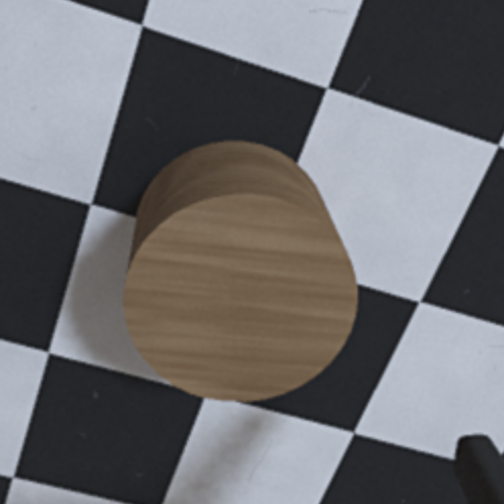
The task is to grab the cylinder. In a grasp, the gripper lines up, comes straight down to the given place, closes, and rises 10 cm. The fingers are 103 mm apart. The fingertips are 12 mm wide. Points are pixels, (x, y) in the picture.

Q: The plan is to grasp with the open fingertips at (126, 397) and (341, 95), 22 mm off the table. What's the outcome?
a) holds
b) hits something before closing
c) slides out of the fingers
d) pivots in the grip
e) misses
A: a
